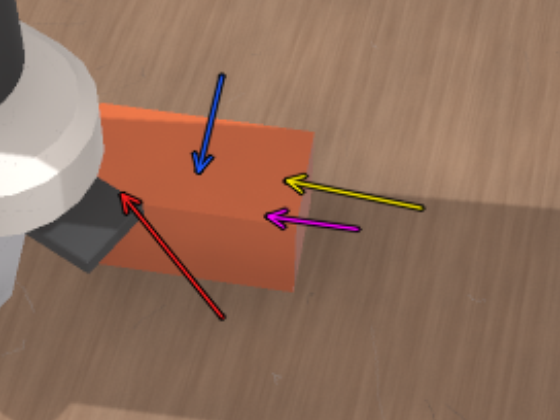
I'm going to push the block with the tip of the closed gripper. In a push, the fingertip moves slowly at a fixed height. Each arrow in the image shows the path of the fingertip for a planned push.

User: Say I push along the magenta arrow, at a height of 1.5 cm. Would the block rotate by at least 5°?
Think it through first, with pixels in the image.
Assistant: The push goes from [357, 229] to [268, 216].
In the image, it goes mostly left.
The center of mass is at [197, 197]. Projected to the push's height, it's at [197, 206].
The push's line passes through the center of mass.
Pushing left, through the center of mass, slides it with almost no turn.
Answer: No
